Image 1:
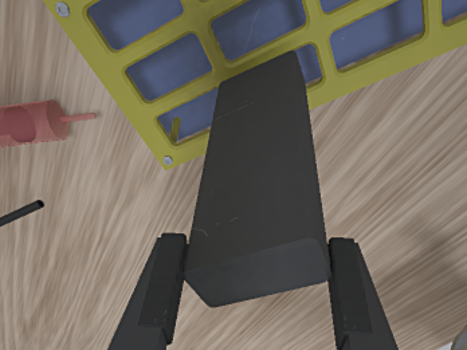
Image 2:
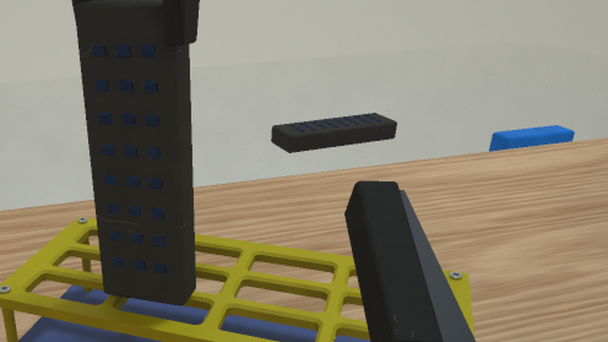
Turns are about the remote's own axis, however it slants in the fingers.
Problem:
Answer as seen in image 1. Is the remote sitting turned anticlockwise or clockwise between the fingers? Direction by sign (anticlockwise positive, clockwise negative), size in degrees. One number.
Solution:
24
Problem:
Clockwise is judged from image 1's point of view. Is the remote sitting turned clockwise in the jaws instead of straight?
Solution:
No
